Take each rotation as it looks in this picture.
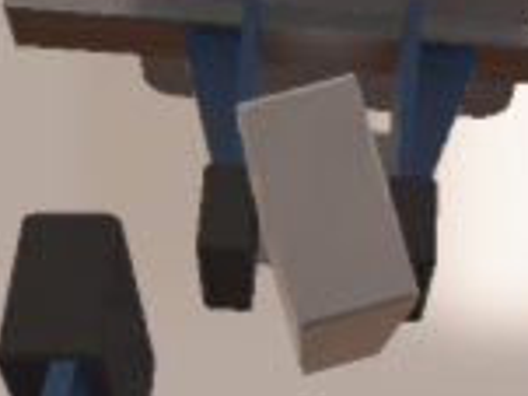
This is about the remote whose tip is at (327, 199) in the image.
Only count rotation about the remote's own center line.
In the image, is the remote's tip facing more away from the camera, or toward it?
Toward

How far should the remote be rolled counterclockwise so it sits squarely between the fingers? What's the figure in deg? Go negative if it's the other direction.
-20

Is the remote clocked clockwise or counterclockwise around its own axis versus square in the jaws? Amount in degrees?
20° counterclockwise
